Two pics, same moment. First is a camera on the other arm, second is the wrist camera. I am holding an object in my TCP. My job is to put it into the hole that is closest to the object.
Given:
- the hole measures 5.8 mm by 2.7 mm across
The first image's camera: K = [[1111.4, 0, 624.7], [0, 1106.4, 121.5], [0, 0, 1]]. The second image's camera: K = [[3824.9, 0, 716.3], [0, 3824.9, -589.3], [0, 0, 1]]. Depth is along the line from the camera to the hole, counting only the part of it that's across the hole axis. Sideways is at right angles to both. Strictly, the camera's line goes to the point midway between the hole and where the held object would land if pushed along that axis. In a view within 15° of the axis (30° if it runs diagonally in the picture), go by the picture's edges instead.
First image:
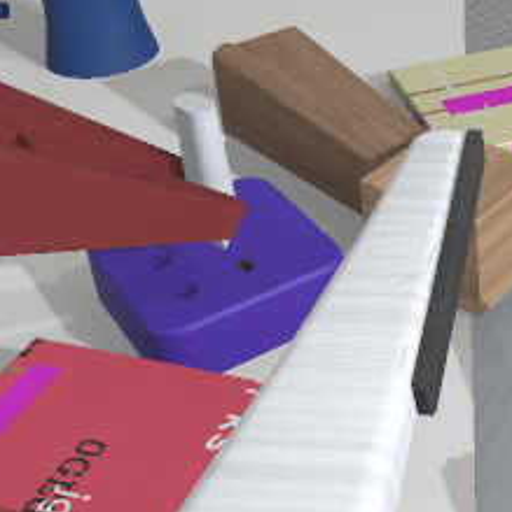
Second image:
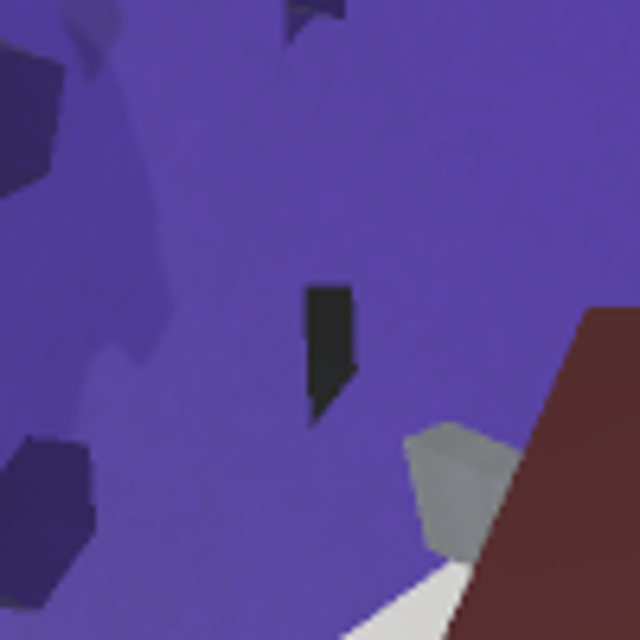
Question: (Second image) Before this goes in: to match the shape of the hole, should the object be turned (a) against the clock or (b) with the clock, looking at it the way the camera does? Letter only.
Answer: b
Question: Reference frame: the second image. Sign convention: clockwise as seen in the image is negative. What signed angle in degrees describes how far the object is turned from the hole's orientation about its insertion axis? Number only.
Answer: 14
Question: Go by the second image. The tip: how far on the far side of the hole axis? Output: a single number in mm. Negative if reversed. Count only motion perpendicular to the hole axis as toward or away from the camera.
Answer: -4.0
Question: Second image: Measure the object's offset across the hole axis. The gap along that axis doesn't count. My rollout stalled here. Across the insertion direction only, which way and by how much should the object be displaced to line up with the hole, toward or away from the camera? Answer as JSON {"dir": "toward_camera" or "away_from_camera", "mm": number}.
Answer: {"dir": "away_from_camera", "mm": 4.0}
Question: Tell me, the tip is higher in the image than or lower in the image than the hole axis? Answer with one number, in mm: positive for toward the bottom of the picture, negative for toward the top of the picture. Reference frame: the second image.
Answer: 3.0
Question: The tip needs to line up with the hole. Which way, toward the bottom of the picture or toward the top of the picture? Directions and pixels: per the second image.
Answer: Up
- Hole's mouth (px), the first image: (247, 265)
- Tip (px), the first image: (221, 243)
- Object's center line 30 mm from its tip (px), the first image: (199, 134)
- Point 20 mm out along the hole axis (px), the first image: (234, 195)
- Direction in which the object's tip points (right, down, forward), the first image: [-0.05, 0.84, 0.55]
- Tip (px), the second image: (433, 474)
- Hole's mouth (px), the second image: (331, 342)
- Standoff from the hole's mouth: 8.9 mm
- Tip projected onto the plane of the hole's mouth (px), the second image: (237, 403)
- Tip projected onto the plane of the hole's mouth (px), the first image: (227, 274)
